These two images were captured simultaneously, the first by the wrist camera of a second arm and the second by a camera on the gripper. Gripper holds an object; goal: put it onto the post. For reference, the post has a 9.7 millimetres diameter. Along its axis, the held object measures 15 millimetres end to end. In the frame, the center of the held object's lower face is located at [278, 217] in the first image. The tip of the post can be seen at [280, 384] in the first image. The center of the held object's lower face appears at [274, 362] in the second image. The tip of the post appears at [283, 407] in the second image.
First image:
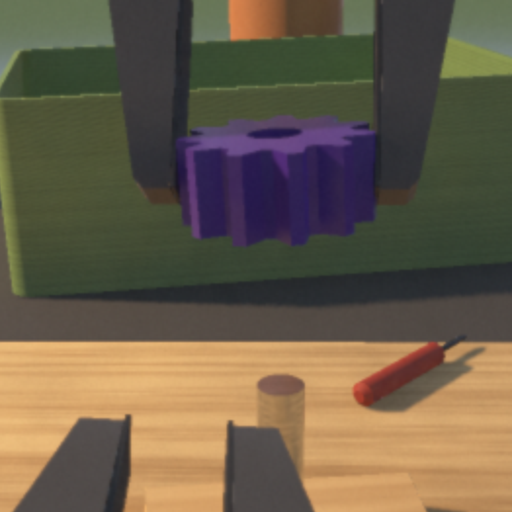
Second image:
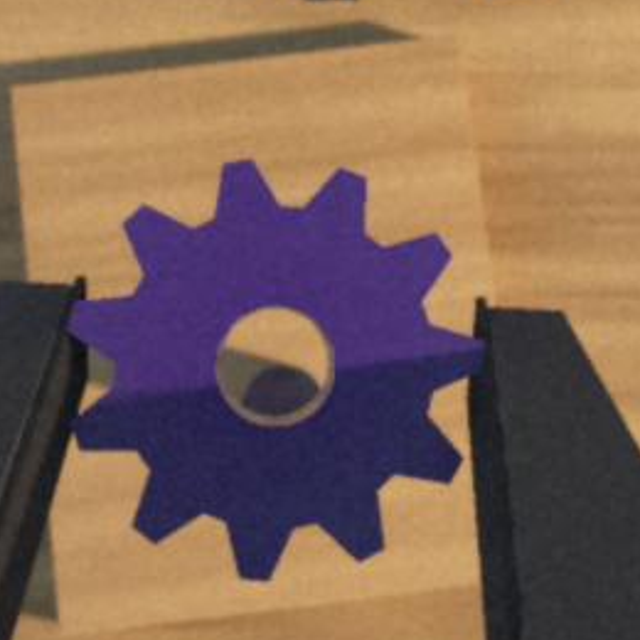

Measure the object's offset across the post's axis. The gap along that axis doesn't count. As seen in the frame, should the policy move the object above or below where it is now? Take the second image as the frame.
Below
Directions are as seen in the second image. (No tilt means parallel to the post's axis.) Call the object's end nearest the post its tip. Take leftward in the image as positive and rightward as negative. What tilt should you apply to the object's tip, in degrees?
-2°
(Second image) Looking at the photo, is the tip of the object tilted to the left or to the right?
To the left.
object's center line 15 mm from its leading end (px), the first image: [274, 135]
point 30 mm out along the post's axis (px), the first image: [280, 243]
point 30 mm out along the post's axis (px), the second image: [274, 416]
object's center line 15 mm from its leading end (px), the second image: [275, 365]
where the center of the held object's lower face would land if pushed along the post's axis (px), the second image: [285, 362]
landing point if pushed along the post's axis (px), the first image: [279, 396]
